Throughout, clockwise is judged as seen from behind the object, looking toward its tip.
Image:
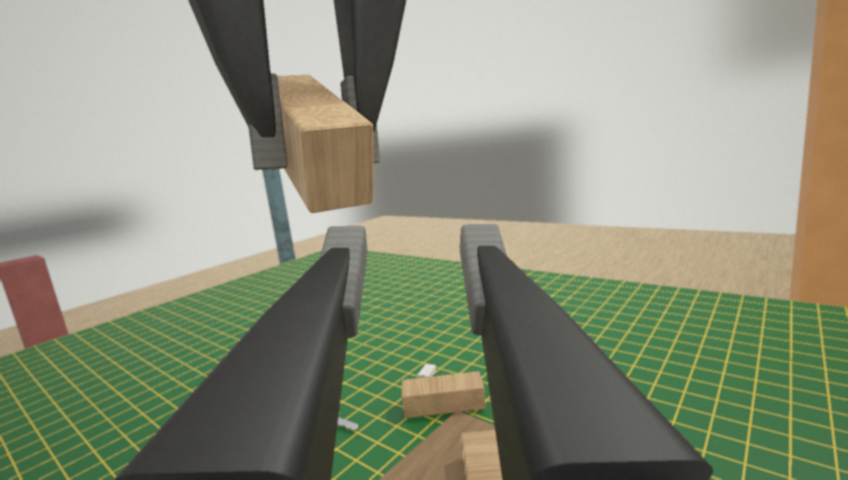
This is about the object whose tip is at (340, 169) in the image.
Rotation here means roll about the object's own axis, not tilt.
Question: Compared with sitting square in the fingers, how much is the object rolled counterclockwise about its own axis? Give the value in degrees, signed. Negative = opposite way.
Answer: -4
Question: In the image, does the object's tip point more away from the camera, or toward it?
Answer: toward
